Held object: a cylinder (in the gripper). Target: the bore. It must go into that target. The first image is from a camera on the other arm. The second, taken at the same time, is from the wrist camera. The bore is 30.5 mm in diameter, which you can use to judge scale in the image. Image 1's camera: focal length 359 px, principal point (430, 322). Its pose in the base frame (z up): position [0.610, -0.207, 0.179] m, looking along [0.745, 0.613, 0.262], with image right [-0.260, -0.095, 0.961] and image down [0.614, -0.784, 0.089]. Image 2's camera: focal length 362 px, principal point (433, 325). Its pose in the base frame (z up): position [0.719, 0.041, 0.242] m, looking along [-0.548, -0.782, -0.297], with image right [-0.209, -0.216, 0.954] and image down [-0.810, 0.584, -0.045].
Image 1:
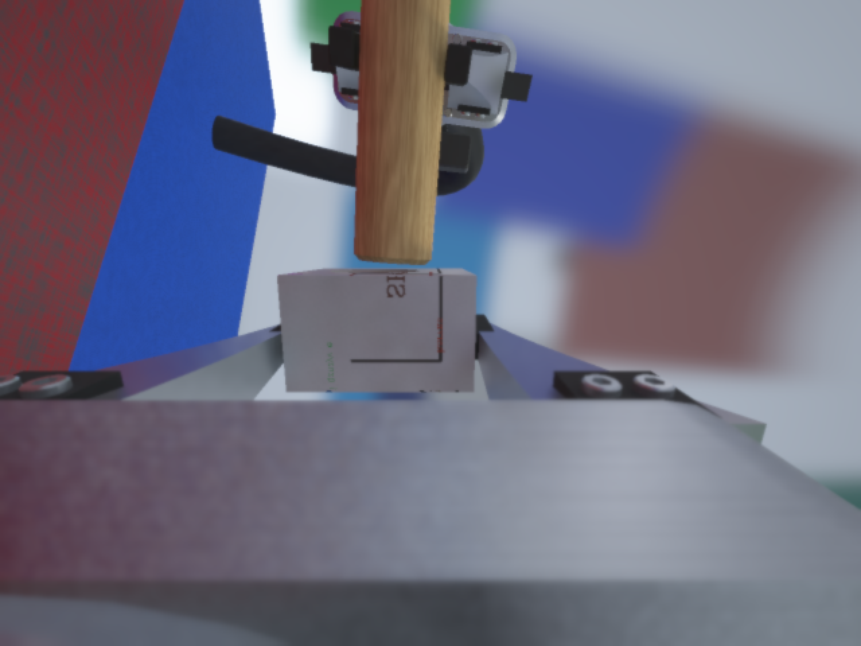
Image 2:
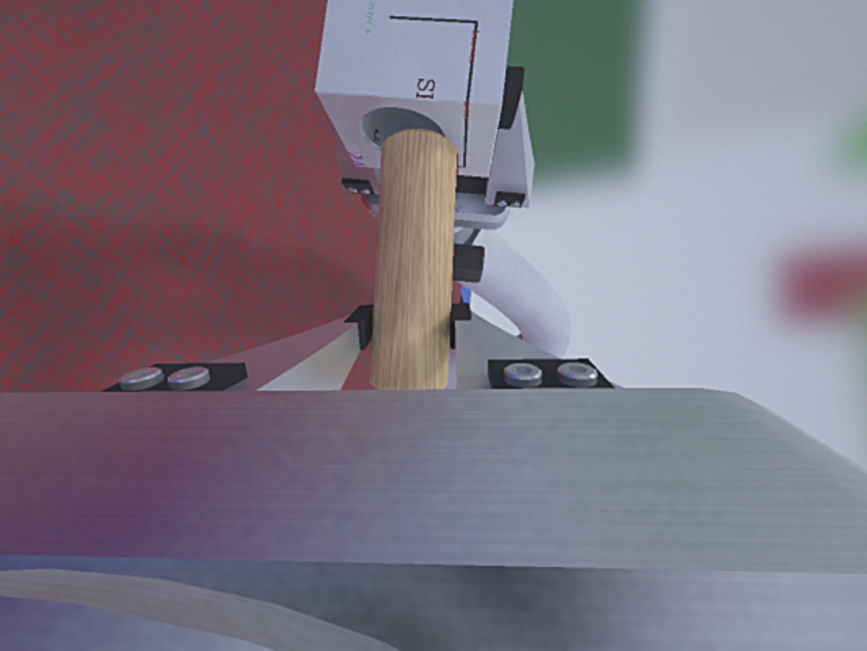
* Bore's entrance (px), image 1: (375, 270)
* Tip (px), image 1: (392, 262)
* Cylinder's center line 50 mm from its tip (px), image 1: (400, 114)
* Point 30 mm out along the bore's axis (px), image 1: (373, 187)
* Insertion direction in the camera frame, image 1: [0.00, 0.98, 0.19]
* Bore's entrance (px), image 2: (402, 136)
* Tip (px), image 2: (419, 147)
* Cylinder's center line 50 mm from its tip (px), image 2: (413, 277)
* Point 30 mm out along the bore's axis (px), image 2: (392, 212)
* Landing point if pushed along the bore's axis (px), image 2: (420, 139)
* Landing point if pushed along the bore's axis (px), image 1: (392, 270)
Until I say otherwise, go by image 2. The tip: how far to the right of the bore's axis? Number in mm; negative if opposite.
7
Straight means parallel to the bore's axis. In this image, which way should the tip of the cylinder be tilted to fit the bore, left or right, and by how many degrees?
Right, 4 degrees
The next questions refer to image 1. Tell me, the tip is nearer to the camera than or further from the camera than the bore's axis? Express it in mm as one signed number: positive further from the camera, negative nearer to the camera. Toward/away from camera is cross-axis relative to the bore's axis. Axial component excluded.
-2
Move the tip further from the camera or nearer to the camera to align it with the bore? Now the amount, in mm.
Further, 2 mm
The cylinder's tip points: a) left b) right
a
